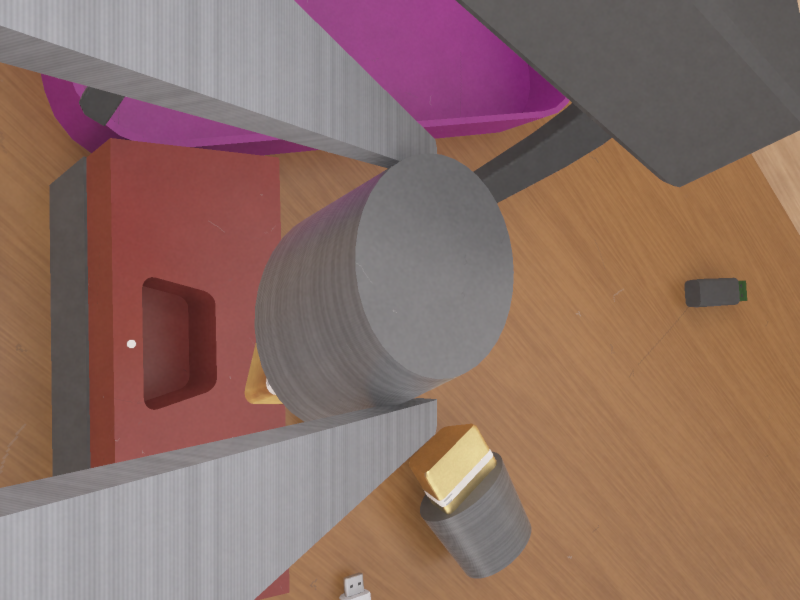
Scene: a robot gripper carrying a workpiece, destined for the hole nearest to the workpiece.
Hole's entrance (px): (180, 342)
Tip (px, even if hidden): (297, 338)
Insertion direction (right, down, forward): [-0.57, 0.05, 0.82]
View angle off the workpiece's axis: 26.2°
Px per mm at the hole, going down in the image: 4.0
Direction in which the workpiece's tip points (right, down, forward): [-0.50, 0.25, 0.83]
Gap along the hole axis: 50.1 mm
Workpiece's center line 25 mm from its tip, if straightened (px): (363, 337)
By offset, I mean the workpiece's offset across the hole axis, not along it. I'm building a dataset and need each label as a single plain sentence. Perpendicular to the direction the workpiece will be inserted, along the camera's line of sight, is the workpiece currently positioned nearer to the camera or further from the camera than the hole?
It is positioned further from the camera.
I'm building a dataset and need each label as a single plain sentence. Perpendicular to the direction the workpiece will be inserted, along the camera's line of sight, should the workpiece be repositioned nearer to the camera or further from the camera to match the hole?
It should be repositioned nearer to the camera.
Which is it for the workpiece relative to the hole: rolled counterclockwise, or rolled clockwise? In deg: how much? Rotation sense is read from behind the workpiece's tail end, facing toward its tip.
19.5° clockwise
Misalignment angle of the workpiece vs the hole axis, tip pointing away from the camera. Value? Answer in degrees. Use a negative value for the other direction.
4.0
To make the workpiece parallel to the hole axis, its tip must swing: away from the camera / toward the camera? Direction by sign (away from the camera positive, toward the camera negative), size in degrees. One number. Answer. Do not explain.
-4.0
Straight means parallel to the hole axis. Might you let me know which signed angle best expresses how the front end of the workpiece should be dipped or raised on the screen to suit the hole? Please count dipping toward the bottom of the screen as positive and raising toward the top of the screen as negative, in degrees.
-11.7°
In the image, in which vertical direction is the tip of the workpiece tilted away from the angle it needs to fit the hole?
Down
